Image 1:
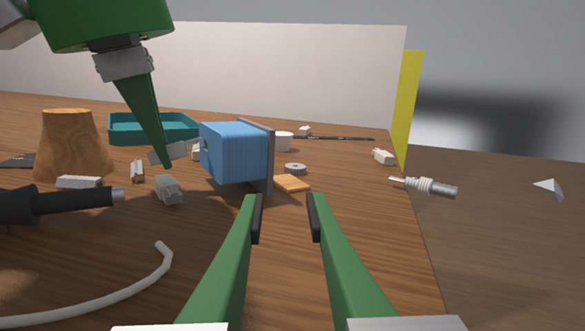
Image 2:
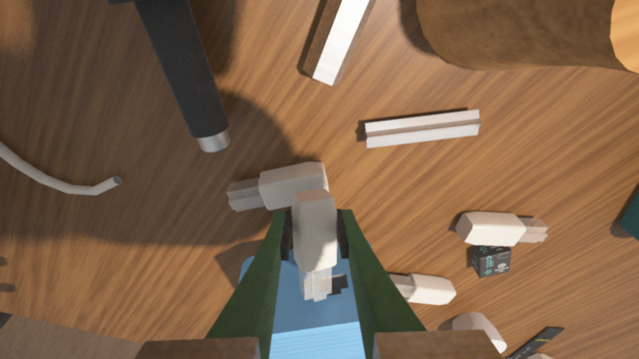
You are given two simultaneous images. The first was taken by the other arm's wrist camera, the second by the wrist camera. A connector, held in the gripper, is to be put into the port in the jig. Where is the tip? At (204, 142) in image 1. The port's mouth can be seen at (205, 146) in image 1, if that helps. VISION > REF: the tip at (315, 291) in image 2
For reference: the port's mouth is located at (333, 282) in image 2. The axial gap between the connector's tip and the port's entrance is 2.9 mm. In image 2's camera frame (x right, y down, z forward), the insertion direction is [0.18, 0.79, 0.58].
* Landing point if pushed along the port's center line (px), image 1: (207, 142)
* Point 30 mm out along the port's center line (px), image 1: (167, 148)
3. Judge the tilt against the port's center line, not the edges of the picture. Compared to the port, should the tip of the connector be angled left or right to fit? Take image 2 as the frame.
Right.
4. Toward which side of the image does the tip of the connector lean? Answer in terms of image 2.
Left
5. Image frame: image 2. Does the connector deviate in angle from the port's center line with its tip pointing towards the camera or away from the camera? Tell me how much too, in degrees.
15° towards
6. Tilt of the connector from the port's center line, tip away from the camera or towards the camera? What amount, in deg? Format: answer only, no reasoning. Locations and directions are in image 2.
15° towards
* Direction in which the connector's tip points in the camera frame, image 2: [0.01, 0.95, 0.32]
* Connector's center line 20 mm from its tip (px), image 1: (179, 150)
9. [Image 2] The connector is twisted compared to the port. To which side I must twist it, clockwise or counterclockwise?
Clockwise
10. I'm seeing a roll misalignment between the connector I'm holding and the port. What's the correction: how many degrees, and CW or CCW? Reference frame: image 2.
19° CW
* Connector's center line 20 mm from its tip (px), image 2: (314, 250)
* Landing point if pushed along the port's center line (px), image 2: (316, 295)
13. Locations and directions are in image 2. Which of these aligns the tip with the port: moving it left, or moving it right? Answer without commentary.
Right
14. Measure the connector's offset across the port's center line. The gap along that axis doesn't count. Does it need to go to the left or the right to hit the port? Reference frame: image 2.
right
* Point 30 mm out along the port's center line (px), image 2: (321, 235)
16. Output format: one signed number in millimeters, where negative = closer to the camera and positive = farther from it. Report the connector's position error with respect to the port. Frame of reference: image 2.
-3
